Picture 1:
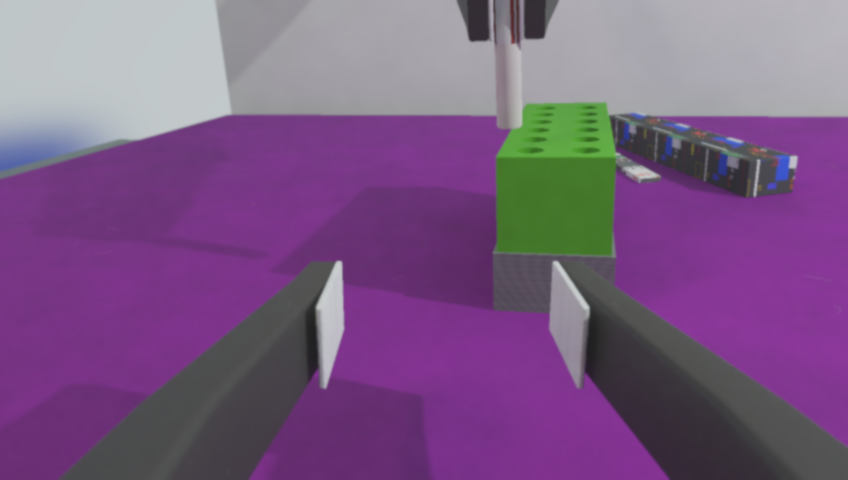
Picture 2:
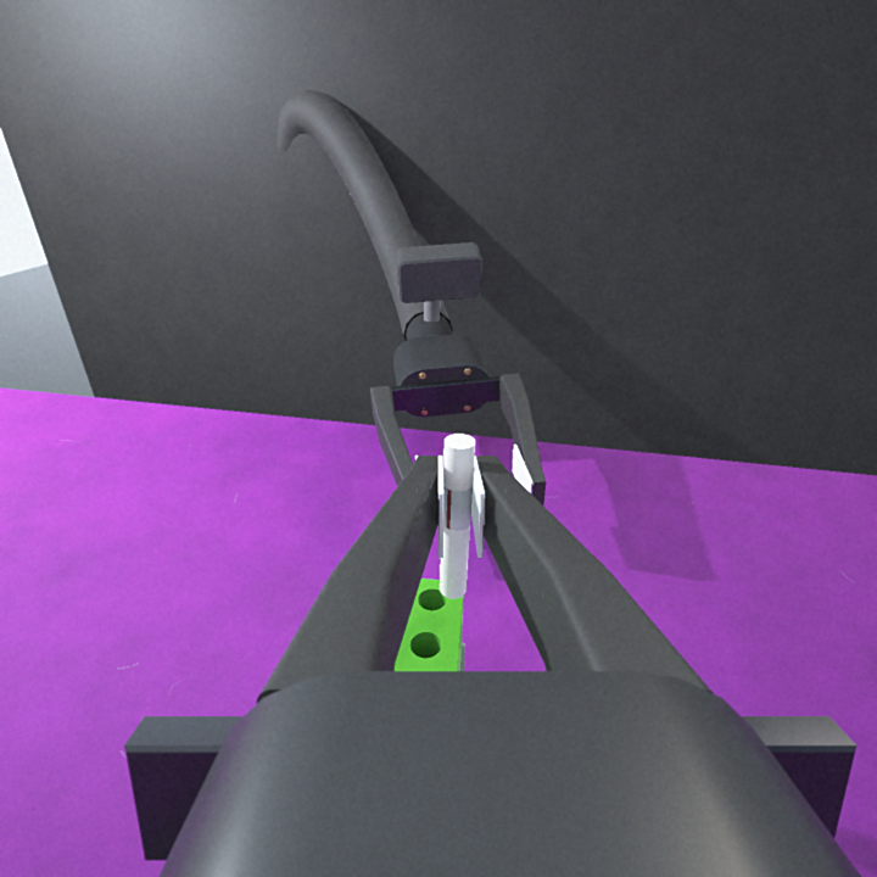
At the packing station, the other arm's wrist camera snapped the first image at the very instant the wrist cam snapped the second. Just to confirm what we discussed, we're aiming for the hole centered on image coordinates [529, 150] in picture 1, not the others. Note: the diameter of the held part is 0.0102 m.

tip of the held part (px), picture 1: (509, 126)
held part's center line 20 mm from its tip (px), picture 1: (508, 76)
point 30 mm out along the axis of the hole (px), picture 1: (530, 74)
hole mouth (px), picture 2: (432, 599)
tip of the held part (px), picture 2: (452, 590)
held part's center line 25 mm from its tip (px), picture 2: (455, 539)
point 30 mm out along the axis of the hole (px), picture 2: (432, 542)
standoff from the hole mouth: 9.1 mm
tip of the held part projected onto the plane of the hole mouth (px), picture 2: (452, 606)
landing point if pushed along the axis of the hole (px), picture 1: (509, 148)
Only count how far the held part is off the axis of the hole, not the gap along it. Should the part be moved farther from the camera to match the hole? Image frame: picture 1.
No
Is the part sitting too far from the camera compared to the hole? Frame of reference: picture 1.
Yes
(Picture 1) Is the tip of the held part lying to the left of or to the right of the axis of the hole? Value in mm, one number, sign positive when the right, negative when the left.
-8.1
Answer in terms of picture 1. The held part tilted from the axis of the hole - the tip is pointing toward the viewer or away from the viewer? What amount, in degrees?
2° away
